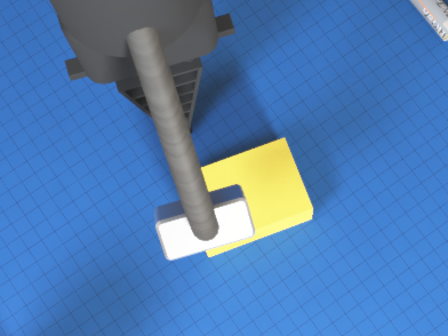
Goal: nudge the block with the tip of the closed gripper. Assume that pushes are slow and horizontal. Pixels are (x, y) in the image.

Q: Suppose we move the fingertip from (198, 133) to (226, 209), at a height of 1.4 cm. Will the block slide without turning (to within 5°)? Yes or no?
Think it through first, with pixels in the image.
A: In the image, it goes mostly down.
The center of mass is at (246, 198).
The push's line passes left of the center of mass.
Pushing down, left of the center of mass, turns it counterclockwise.
Answer: No
